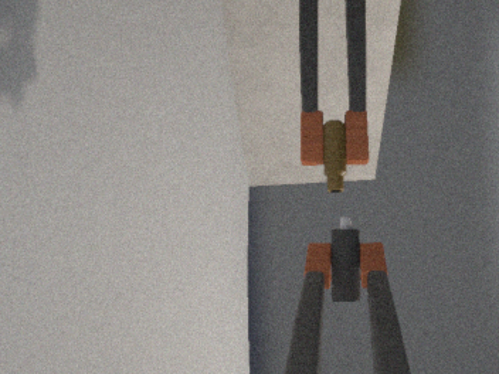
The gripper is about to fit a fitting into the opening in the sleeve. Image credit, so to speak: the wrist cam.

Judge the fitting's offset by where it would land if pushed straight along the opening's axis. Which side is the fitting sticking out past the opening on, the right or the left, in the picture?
right
